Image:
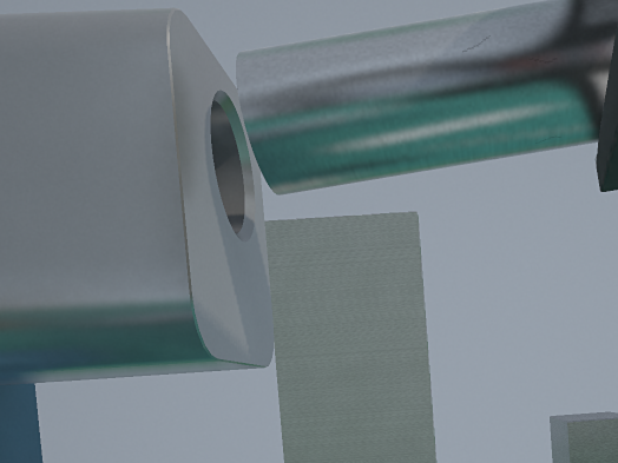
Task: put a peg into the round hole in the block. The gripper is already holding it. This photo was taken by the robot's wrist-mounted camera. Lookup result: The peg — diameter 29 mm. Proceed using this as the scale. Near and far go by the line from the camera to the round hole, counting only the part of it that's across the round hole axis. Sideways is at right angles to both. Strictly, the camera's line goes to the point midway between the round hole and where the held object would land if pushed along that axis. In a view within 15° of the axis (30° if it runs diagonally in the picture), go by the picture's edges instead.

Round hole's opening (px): [234, 168]
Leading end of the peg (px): [262, 125]
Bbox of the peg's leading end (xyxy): [235, 51, 284, 195]
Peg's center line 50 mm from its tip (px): [490, 87]
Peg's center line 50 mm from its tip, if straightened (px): [492, 115]
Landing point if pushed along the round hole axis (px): [216, 128]
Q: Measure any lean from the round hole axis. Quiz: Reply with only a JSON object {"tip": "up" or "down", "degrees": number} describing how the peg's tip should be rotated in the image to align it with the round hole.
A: {"tip": "up", "degrees": 6}
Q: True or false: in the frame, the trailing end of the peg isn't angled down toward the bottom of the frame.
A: True
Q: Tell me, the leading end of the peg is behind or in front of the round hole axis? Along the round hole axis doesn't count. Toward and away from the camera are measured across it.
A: In front
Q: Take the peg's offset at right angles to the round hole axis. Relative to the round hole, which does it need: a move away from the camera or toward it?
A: away
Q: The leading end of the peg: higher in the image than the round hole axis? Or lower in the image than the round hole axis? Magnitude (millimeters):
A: Higher, 8.6 mm
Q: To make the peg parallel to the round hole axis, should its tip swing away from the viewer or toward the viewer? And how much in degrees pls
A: Toward, 1°
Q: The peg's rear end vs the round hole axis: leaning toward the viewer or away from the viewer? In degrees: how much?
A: Toward, 1°
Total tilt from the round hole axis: 6°
